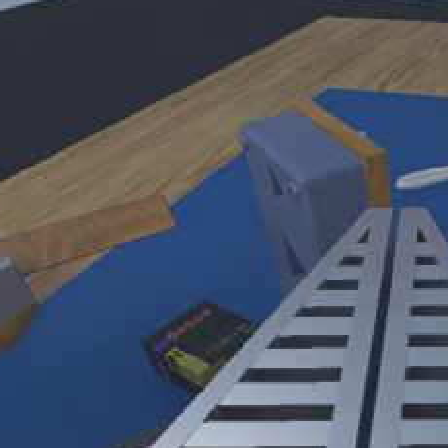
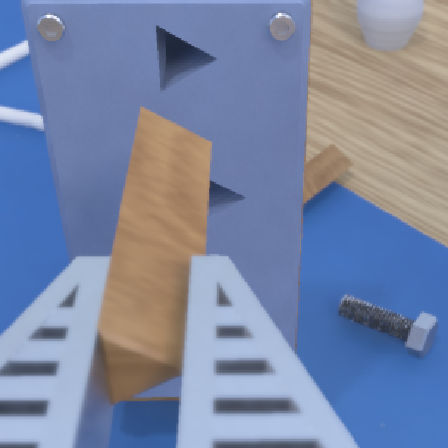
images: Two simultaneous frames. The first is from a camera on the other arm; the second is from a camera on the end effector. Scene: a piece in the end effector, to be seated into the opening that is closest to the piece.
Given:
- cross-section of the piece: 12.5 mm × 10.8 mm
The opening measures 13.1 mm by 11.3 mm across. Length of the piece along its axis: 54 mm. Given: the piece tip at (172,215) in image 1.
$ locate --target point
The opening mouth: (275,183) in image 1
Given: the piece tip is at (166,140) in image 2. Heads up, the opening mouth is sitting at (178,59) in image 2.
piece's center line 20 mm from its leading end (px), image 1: (97,237)
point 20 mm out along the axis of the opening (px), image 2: (171,107)

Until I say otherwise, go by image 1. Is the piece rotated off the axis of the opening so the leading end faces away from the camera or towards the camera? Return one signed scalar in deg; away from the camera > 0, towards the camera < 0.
0
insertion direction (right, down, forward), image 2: [-0.01, -0.68, 0.74]
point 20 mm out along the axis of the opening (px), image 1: (212,202)
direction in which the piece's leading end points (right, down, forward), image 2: [-0.01, -0.68, 0.74]
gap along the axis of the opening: 31.8 mm

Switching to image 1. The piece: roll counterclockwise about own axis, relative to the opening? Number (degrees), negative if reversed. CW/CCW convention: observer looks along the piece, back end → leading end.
0
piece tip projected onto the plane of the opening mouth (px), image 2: (177,59)
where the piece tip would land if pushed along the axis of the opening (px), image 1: (275,183)
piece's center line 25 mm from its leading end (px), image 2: (154,227)
